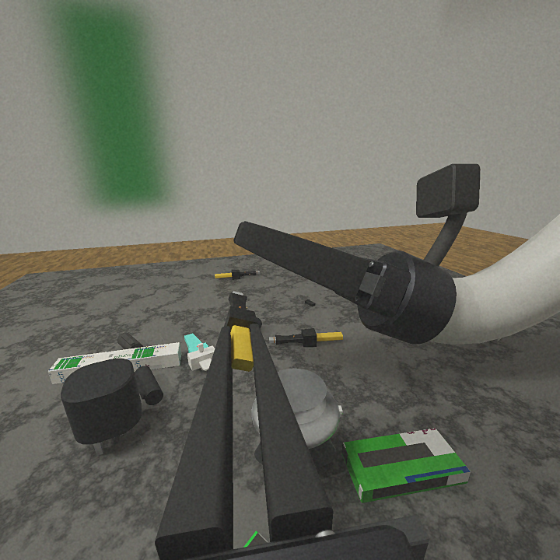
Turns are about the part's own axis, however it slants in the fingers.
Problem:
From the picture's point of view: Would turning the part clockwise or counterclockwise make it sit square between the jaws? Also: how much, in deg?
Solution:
20.2° counterclockwise
